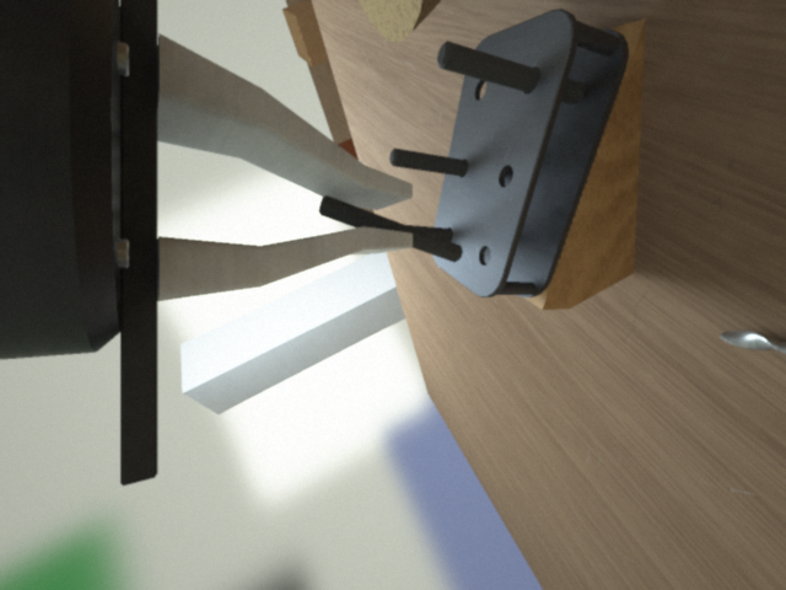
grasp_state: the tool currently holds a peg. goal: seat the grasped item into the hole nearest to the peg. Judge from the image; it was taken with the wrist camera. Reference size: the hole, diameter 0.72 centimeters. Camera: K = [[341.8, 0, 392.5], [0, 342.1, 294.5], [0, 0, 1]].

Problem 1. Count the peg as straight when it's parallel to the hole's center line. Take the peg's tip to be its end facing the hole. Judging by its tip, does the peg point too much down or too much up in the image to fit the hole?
down

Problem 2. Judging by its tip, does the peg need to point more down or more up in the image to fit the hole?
up

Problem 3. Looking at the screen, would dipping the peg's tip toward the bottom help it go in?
No

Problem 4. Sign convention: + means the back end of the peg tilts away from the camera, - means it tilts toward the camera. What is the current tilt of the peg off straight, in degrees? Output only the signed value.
+3
